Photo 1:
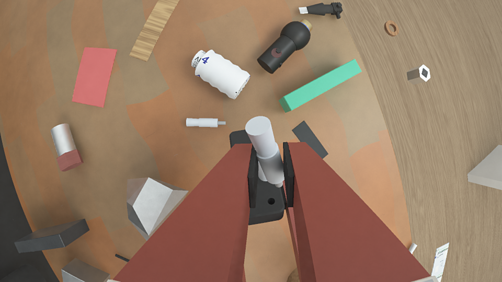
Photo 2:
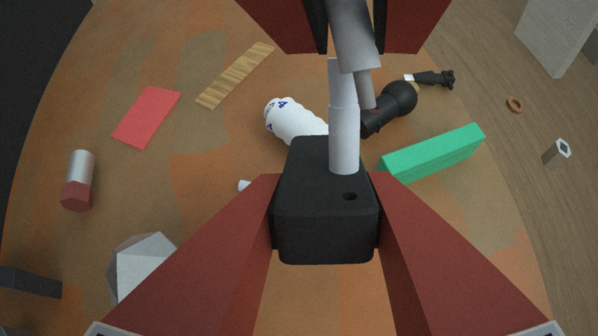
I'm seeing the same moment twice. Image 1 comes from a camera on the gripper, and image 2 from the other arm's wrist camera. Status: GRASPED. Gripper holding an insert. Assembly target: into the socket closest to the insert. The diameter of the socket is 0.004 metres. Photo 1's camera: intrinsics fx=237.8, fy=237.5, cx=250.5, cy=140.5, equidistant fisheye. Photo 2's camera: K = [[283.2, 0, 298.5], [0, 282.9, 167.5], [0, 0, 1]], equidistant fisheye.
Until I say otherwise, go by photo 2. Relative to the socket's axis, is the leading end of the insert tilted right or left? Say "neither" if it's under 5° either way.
Right
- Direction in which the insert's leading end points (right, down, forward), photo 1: [0.27, 0.63, 0.73]
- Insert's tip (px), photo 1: (279, 184)
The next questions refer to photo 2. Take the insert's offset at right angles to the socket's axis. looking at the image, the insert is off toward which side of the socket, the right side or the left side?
the right side
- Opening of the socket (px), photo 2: (349, 196)
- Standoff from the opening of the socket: 2.18 cm
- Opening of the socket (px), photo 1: (271, 201)
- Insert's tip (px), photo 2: (368, 108)
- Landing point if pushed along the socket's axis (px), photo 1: (278, 200)
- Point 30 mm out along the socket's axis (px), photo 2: (350, 70)
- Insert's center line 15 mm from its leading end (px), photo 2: (354, 40)
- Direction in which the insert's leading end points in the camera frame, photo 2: [0.22, 0.94, 0.27]
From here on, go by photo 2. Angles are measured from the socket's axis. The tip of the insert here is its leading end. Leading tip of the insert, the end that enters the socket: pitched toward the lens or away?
Toward the lens
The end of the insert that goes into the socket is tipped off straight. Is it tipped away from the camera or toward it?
toward
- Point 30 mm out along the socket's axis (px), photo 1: (270, 177)
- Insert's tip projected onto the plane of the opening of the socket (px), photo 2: (364, 196)
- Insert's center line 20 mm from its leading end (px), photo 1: (270, 160)
